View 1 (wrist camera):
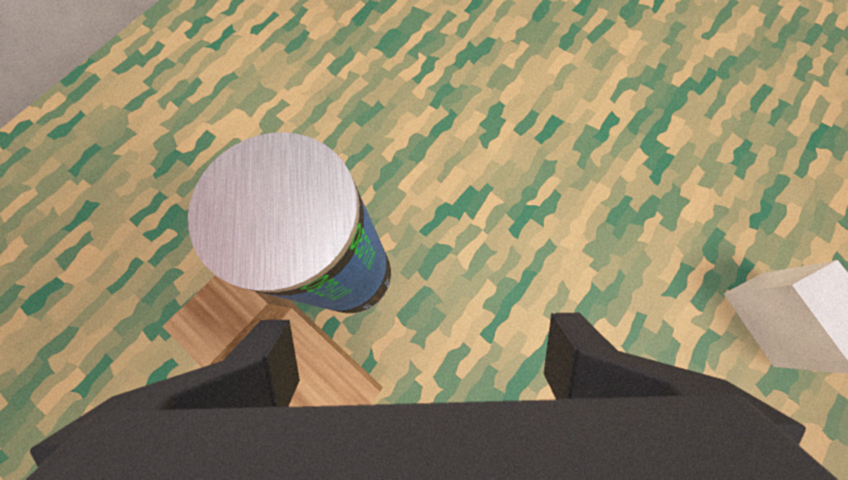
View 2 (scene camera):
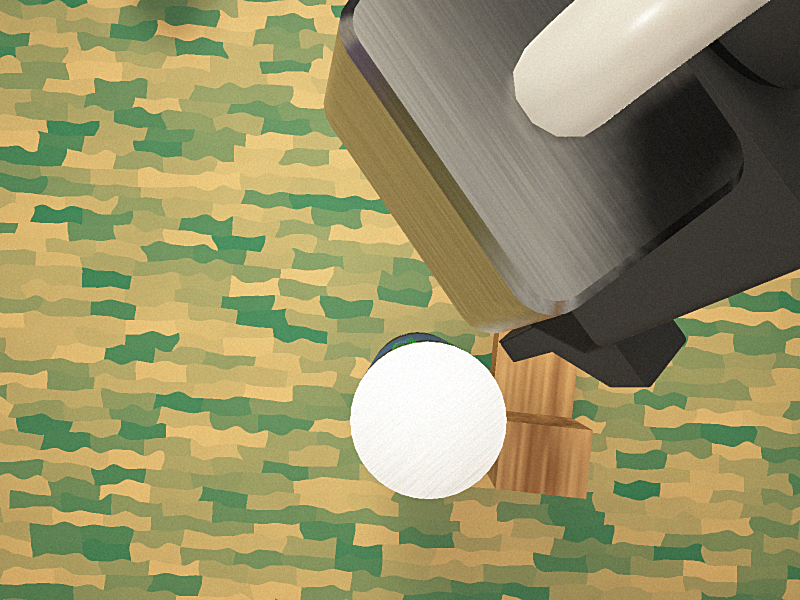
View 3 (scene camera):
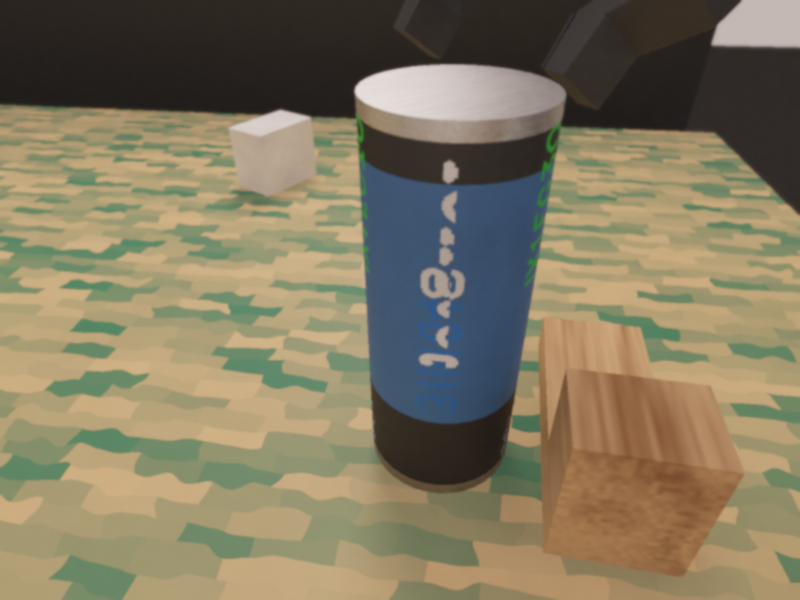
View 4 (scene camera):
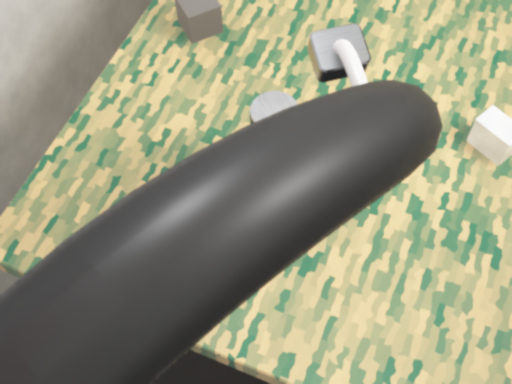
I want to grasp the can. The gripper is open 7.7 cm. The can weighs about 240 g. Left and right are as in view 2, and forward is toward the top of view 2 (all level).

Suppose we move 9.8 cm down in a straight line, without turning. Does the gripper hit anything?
No.
